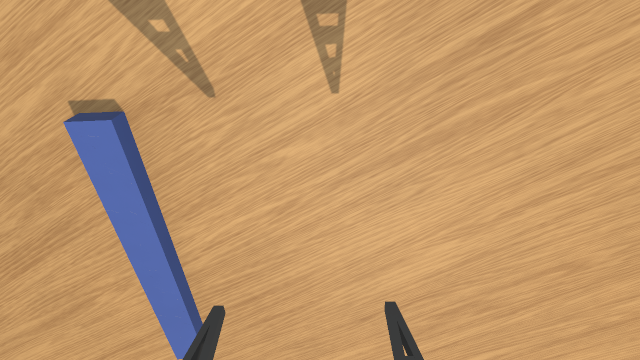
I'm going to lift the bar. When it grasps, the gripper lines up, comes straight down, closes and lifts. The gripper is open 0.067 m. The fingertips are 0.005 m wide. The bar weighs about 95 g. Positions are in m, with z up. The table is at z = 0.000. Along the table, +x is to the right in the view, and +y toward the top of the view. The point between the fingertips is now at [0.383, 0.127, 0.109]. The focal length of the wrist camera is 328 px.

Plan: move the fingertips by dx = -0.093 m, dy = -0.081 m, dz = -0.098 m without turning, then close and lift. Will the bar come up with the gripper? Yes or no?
No

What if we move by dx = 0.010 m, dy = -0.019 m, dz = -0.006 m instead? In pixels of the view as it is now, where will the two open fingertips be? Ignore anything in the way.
[255, 325] and [400, 322]

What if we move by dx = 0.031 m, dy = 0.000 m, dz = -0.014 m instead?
[300, 282] and [448, 278]

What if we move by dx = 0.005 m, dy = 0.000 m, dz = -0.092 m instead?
[266, 188] and [368, 185]

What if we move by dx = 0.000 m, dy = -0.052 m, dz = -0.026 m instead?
[249, 328] and [367, 325]
